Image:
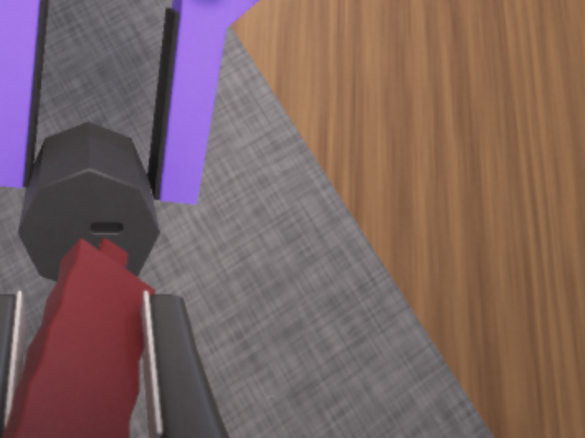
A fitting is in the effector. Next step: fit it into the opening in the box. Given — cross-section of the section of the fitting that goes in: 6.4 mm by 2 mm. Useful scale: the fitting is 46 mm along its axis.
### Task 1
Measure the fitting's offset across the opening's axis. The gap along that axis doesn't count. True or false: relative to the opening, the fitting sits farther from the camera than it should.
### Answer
True
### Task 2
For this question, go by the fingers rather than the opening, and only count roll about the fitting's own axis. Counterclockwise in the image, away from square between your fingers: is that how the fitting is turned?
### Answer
No
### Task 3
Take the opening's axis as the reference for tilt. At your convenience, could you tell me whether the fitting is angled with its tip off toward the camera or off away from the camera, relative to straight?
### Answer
Toward
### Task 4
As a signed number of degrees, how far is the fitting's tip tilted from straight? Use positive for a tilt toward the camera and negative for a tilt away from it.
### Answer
+7°
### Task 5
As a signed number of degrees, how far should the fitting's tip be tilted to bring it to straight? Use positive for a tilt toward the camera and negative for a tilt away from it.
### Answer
-7°
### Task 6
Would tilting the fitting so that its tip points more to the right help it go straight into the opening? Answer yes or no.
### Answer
no
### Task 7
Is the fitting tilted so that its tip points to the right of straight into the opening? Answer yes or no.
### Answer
yes
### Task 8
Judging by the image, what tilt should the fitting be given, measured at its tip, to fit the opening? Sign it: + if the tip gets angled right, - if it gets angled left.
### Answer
-16°
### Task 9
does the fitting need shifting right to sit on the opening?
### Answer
no
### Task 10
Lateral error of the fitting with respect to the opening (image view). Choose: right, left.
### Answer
Right
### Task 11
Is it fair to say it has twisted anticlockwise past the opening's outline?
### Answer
No
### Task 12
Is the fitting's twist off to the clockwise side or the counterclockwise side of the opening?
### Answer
clockwise
